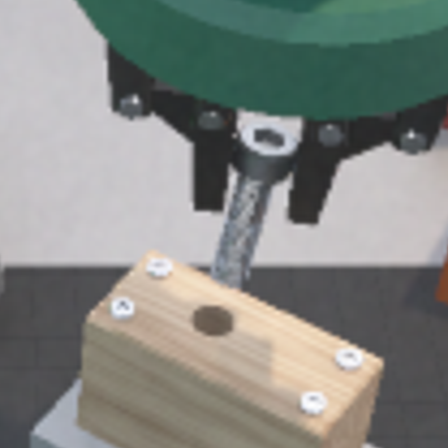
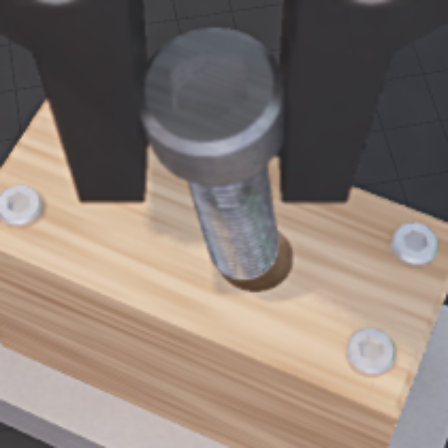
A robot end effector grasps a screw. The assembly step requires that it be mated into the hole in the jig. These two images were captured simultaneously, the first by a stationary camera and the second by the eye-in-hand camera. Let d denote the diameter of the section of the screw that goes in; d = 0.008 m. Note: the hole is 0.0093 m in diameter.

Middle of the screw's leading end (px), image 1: [227, 276]
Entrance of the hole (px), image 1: [213, 321]
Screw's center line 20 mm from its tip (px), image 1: [250, 201]
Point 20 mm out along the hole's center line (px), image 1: [223, 252]
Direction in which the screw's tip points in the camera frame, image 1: [-0.10, 0.69, 0.71]
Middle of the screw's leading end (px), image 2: [243, 248]
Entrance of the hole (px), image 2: [254, 256]
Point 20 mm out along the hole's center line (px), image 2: [260, 168]
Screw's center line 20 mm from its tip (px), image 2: [226, 168]
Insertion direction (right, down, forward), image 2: [0.00, 0.54, 0.84]
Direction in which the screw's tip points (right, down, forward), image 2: [0.10, 0.45, 0.89]
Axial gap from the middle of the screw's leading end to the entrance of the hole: 9.7 mm
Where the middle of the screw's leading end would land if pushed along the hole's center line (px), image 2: [242, 286]
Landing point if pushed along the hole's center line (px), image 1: [222, 308]

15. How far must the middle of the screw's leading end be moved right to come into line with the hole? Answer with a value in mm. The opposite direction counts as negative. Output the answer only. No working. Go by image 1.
-1.6

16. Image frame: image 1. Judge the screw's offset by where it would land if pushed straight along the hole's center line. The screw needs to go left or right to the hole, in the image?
Left

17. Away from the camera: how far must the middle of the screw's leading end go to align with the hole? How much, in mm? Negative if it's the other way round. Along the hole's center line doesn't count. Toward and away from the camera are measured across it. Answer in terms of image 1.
-3.9

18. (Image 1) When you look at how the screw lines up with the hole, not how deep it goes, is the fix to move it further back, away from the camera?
No

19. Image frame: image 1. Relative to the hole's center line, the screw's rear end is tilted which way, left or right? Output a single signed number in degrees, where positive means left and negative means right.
-6

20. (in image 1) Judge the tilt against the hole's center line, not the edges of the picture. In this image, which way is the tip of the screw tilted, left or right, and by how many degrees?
Left, 6 degrees

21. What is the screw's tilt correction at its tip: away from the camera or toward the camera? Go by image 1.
The tip needs 6° away from the camera.

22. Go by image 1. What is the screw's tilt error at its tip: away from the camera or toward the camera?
The tip is off by 6° toward the camera.
